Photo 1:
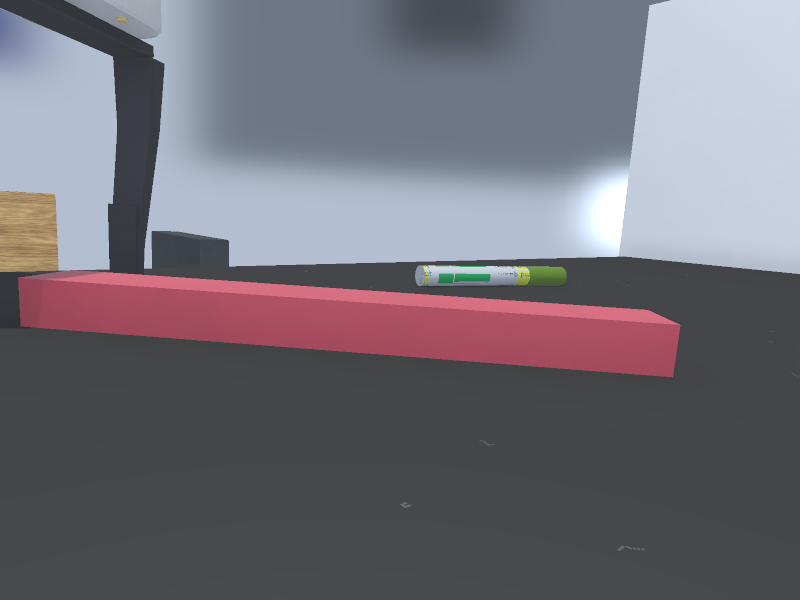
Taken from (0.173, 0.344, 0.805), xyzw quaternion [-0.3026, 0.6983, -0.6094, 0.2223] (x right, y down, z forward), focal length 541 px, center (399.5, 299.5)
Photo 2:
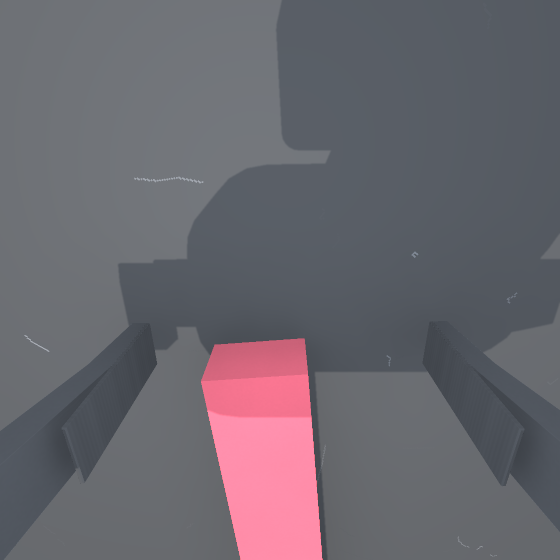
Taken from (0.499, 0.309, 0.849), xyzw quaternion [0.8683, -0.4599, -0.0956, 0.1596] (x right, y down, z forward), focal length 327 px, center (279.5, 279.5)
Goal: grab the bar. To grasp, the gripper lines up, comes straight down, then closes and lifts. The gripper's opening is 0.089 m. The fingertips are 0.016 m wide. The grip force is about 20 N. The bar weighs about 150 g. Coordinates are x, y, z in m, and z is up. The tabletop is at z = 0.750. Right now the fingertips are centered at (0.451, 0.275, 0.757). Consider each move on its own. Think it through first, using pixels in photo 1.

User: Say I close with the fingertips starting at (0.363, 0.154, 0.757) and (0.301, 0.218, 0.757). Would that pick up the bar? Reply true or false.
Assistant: Open fingertips: (384, 307) and (377, 353)
Their height above the table: 0.007 m
Way in: clear.
The fingers overlap it by 0.013 m from their tips.
Width at the pads: 0.032 m
Once gripped, the pads press on it head-on.
Weight: about 150 g
Center of mass: (341, 318), 0.017 m horizontally from the middle of where it's gripped
The pads can hold that.
Answer: true

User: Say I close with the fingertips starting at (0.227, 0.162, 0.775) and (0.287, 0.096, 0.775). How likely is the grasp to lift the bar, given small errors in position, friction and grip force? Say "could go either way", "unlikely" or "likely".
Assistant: Open fingertips: (668, 324) and (583, 286)
Their height above the table: 0.025 m
Way in: clear.
Between the pads: nothing. They close 0.005 m short of it.
Answer: unlikely

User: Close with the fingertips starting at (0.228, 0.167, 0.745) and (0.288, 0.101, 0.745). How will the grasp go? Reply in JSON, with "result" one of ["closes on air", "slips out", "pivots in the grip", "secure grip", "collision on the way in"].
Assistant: Open fingertips: (647, 417) and (570, 349)
Their height above the table: -0.005 m
Way in: a finger hits the table at (555, 338).
Answer: {"result": "collision on the way in"}

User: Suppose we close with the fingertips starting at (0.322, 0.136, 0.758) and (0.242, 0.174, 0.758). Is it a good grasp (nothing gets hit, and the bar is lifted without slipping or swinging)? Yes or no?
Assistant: Open fingertips: (471, 315) and (603, 369)
Their height above the table: 0.008 m
Way in: clear.
The fingers overlap it by 0.012 m from their tips.
Width at the pads: 0.043 m
Once gripped, the pads press on it about 20° from head-on.
Weight: about 150 g
Center of mass: (341, 318), 0.074 m horizontally from the middle of where it's gripped
That's more twist than the pads can resist.
Answer: No
